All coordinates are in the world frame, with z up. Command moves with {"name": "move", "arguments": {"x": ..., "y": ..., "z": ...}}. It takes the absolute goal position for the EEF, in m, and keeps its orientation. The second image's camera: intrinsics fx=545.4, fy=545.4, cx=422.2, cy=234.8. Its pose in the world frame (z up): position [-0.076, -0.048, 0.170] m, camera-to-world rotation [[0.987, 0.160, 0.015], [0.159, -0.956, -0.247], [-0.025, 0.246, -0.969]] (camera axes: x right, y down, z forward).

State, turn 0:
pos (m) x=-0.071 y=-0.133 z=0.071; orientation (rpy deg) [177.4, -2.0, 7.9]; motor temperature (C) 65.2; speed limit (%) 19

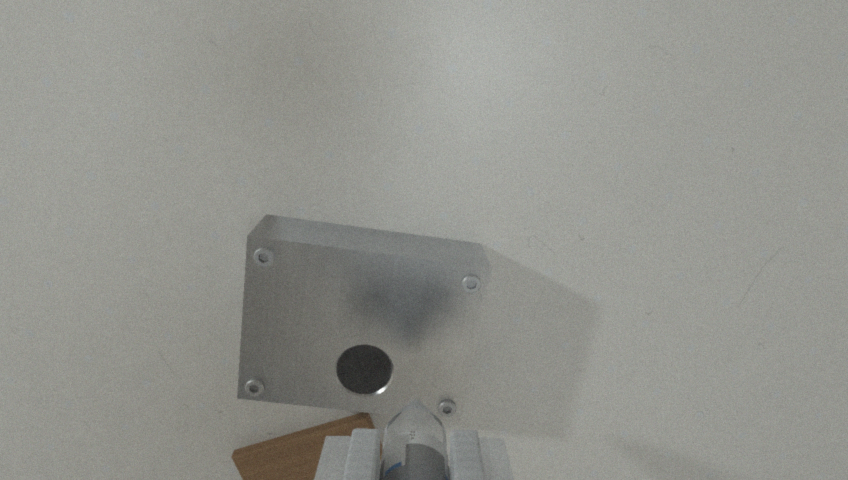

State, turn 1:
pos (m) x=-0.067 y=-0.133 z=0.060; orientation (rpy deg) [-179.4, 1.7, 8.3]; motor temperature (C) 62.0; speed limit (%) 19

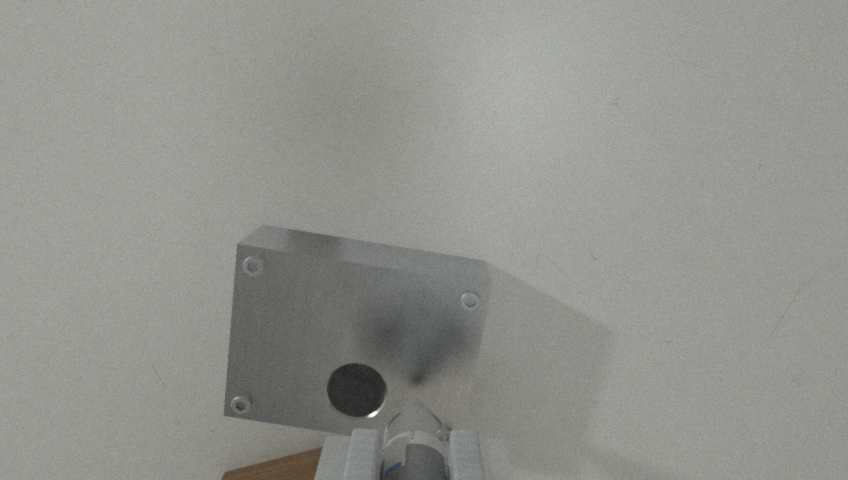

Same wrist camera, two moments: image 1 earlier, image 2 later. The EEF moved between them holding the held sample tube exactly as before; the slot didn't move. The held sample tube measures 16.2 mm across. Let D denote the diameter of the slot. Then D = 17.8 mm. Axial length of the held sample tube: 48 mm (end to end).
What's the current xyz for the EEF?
x=-0.067 y=-0.133 z=0.060

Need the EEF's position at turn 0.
x=-0.071 y=-0.133 z=0.071
